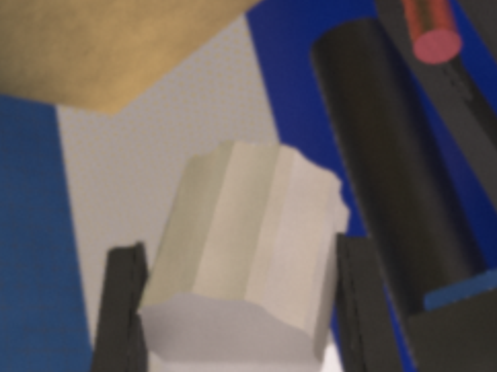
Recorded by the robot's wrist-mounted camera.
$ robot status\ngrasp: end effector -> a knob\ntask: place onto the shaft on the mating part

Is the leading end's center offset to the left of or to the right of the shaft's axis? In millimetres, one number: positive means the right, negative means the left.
-26.2
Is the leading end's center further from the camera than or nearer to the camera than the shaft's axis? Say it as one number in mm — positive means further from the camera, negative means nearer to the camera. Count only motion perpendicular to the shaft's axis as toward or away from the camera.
17.5
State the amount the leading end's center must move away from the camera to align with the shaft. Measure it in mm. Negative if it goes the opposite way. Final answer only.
-17.5
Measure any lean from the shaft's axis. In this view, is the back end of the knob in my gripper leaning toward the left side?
Yes
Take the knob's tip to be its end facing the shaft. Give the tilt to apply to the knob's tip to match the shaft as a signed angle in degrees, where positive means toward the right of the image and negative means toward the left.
-14.2°
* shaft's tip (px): (437, 46)
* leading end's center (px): (264, 194)
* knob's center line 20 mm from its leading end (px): (233, 319)
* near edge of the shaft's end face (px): (436, 29)
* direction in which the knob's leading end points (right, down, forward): [0.21, -0.69, 0.70]
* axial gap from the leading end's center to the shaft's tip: 6.4 mm
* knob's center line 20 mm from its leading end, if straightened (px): (273, 321)
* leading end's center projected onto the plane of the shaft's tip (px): (262, 159)
